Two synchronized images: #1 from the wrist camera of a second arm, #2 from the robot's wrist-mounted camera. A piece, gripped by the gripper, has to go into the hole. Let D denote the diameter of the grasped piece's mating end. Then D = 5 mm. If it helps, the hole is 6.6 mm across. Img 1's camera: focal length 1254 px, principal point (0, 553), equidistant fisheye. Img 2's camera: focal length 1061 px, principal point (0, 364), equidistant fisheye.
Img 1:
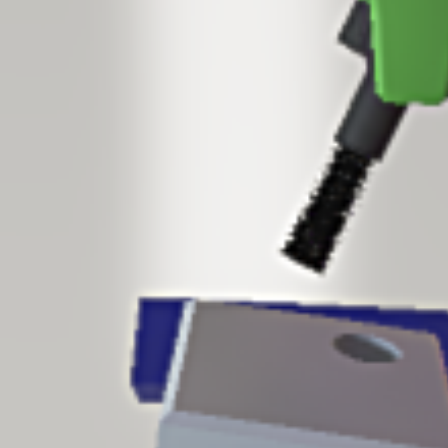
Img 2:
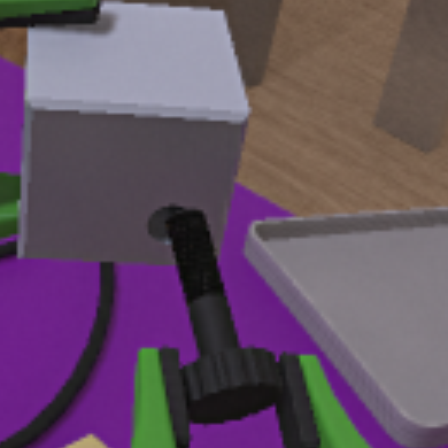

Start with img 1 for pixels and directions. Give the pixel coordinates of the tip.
(301, 263)
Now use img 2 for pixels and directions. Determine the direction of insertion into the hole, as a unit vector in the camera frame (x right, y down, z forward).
[0.04, -0.74, 0.67]
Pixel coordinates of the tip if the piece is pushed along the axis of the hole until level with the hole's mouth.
(179, 180)
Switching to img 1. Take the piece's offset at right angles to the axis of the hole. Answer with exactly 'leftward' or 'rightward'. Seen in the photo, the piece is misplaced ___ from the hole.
leftward
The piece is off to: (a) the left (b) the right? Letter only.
a
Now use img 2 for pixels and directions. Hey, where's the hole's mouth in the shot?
(172, 225)
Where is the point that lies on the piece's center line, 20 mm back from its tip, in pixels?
(224, 370)
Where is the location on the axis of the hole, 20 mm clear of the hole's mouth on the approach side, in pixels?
(184, 336)
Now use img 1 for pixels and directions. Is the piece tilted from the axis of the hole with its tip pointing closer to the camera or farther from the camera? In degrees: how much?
closer, 14°
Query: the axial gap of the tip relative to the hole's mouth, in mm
7.4 mm
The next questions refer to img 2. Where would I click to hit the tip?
(184, 218)
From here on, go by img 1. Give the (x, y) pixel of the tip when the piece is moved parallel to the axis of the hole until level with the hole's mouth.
(290, 336)
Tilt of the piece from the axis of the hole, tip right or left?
left
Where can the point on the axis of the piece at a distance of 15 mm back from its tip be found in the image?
(372, 118)
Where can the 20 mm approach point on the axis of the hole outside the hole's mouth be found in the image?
(400, 143)
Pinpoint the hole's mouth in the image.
(366, 348)
